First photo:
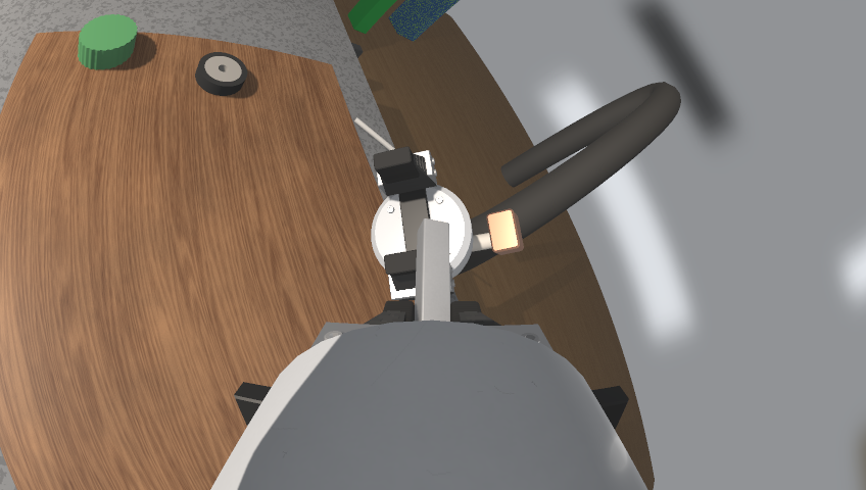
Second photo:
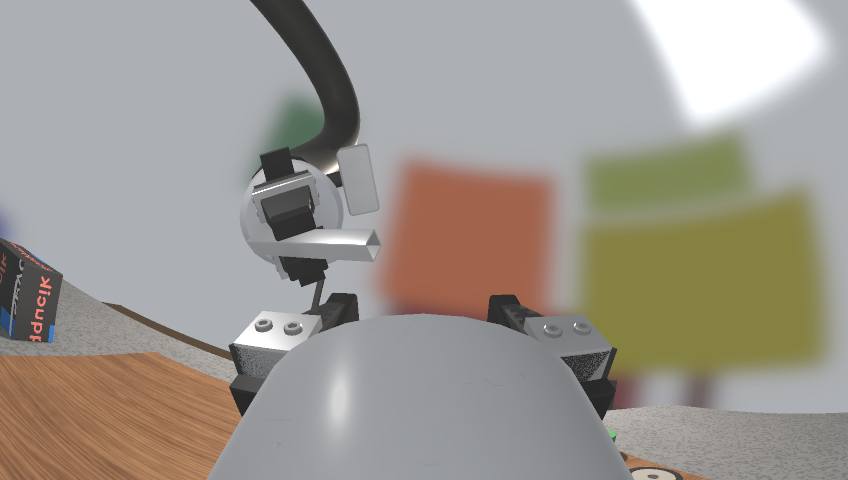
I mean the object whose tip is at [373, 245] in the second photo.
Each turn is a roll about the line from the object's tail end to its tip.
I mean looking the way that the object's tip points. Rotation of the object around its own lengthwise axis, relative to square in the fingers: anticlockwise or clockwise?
clockwise
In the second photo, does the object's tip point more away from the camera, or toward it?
toward
